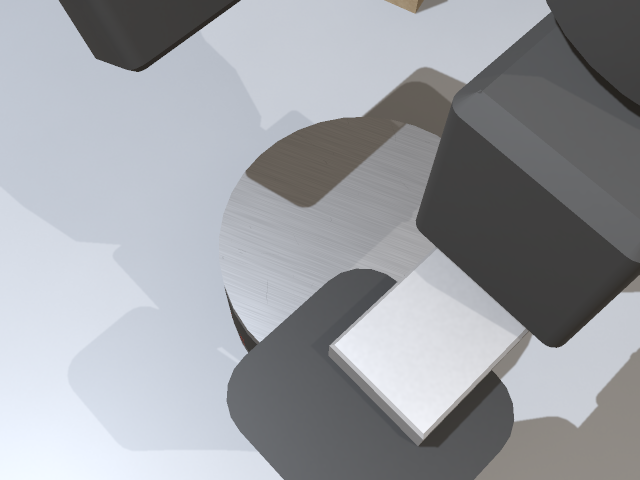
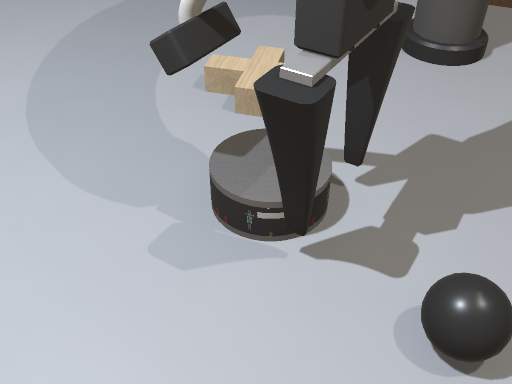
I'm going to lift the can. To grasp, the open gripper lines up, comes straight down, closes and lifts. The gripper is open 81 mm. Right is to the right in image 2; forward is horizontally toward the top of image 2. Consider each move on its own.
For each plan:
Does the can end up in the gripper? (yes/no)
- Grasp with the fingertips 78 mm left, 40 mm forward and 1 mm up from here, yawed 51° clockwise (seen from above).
no
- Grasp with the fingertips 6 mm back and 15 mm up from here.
no
